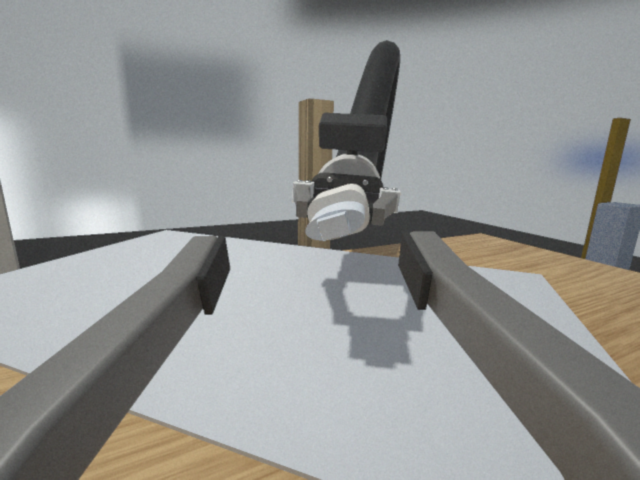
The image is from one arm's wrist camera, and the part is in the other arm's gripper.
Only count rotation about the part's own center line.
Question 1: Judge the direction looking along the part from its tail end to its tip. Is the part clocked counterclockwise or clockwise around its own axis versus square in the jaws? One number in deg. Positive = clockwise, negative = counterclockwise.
22.2
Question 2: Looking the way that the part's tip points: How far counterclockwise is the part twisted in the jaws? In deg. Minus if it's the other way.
-22.2
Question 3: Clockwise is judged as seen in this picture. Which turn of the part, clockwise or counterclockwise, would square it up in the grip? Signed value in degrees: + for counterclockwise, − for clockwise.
-22.2
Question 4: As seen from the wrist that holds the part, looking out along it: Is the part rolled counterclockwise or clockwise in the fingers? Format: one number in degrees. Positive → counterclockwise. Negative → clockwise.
-22.2
